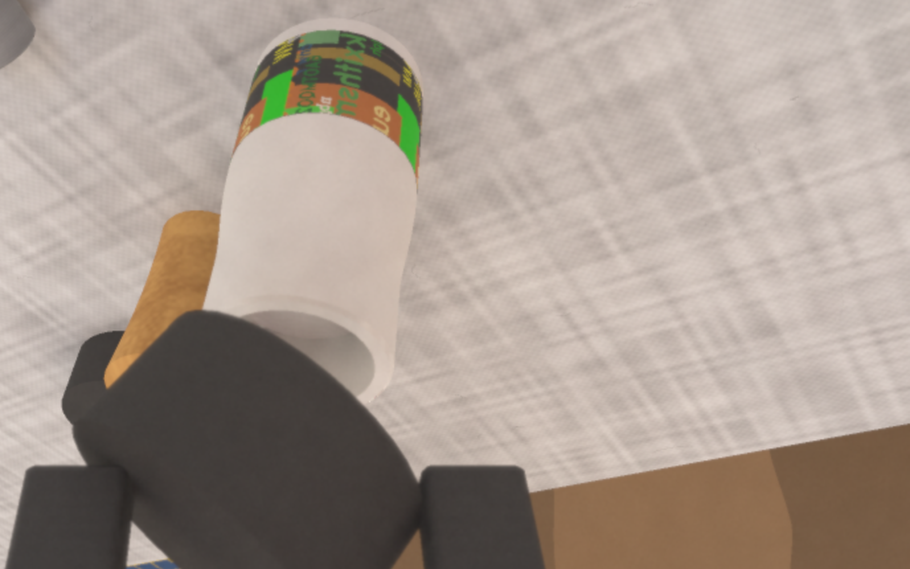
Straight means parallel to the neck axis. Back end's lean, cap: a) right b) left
b

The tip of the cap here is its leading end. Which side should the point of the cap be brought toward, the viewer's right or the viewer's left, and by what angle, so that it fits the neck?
The viewer's left, 29°

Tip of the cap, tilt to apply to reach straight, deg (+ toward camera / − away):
-8°

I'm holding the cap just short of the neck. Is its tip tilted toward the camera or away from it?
Toward the camera.

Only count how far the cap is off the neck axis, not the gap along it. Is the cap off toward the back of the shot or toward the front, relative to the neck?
Toward the front

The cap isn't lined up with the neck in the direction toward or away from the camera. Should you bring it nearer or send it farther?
Farther

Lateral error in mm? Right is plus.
1 mm
